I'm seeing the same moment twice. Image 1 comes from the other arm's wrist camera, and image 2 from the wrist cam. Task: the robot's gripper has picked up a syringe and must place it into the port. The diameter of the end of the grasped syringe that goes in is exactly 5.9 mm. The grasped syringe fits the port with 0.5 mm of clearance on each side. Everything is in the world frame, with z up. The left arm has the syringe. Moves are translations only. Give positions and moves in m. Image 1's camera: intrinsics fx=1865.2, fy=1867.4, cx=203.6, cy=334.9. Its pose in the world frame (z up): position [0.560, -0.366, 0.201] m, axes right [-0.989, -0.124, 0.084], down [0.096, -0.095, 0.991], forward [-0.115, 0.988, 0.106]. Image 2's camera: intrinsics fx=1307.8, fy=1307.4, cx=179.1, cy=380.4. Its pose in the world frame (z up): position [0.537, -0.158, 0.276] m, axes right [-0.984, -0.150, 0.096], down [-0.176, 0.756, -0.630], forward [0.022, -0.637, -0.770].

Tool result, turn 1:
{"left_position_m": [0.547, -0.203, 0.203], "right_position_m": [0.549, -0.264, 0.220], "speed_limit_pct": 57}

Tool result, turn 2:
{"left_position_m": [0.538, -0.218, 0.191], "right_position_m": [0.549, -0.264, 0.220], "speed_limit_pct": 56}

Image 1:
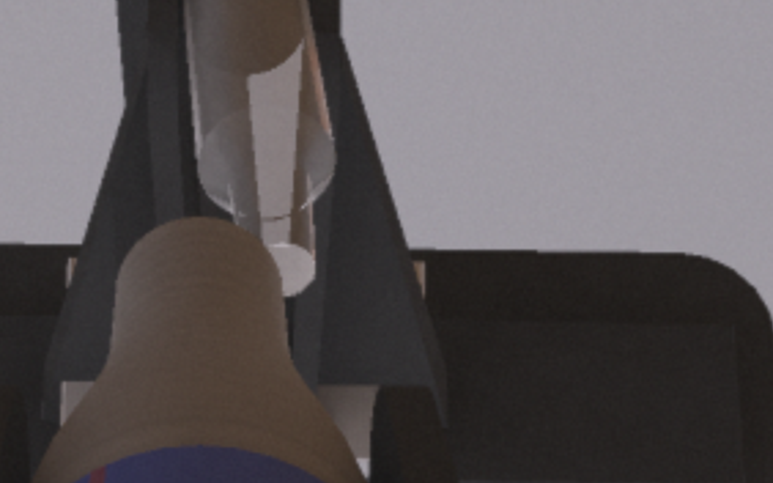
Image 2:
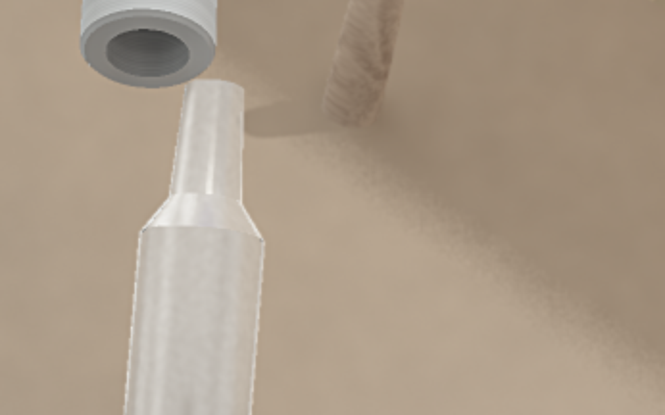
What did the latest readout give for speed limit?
56%

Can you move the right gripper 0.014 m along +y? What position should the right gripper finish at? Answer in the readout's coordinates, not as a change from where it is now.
[0.549, -0.250, 0.220]

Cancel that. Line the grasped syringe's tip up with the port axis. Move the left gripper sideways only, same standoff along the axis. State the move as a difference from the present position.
[0.005, 0.001, 0.000]
